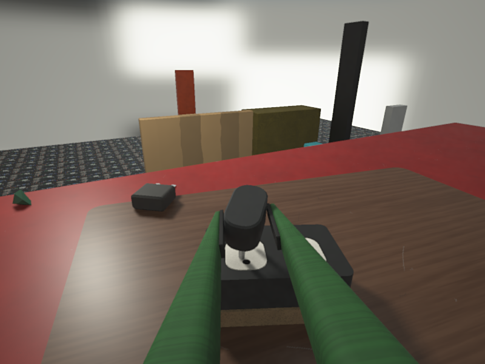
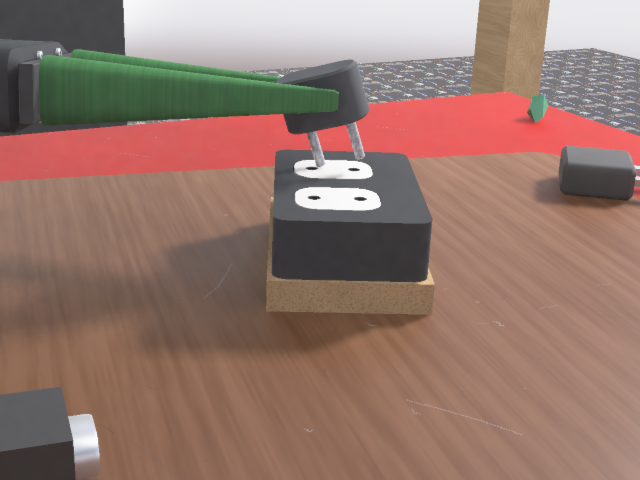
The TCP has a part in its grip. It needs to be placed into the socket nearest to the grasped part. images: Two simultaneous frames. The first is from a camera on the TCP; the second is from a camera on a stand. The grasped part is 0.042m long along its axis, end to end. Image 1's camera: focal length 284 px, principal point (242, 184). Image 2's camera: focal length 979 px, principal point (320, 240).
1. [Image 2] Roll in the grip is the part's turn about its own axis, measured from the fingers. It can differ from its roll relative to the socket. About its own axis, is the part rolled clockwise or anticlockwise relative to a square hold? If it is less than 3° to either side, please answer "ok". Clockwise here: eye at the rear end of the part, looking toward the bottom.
clockwise
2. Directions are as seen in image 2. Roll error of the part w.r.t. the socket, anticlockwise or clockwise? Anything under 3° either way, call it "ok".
clockwise
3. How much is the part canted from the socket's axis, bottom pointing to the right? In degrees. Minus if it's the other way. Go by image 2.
18
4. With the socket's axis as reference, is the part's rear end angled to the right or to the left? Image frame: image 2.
left
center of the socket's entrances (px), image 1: (245, 253)
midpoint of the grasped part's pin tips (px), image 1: (245, 246)
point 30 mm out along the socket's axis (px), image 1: (246, 215)
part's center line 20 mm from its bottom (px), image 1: (245, 227)
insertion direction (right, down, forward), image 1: [-0.01, 0.92, 0.39]
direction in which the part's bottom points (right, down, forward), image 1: [-0.01, 0.75, 0.66]
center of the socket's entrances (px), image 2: (332, 169)
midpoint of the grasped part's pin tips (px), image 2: (340, 161)
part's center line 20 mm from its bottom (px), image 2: (328, 119)
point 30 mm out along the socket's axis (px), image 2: (335, 103)
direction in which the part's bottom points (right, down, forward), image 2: [0.28, 0.90, 0.34]
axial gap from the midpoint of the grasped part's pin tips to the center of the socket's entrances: 3.5 mm
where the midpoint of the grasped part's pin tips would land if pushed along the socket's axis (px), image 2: (340, 169)
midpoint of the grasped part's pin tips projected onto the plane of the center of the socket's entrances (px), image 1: (245, 250)
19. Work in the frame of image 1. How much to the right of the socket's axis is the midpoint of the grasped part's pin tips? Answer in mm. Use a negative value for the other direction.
-0.2
